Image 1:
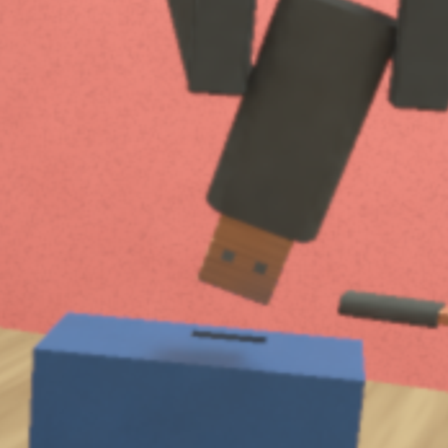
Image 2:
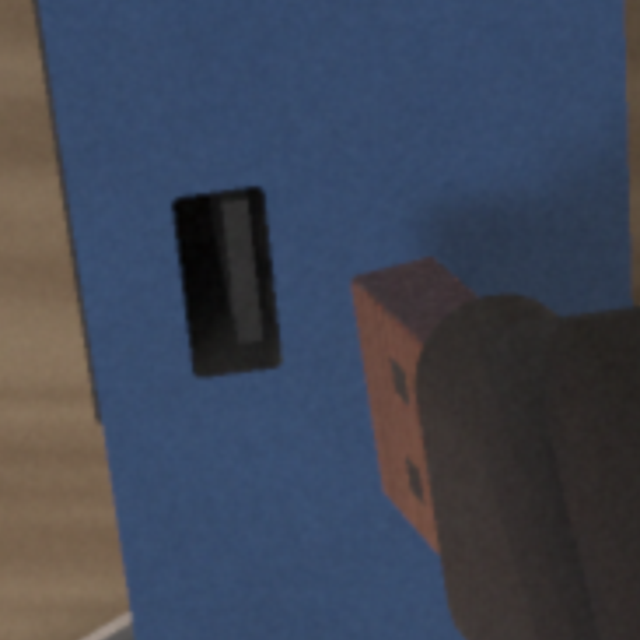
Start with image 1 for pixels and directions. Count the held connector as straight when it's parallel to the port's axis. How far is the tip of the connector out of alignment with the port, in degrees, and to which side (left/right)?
15 degrees, left

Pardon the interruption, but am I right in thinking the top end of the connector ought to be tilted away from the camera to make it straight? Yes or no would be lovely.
Yes

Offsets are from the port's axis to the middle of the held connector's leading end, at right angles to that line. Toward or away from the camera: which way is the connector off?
Toward the camera

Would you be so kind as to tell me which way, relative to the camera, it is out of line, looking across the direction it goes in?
Toward the camera

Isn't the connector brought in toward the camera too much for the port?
Yes
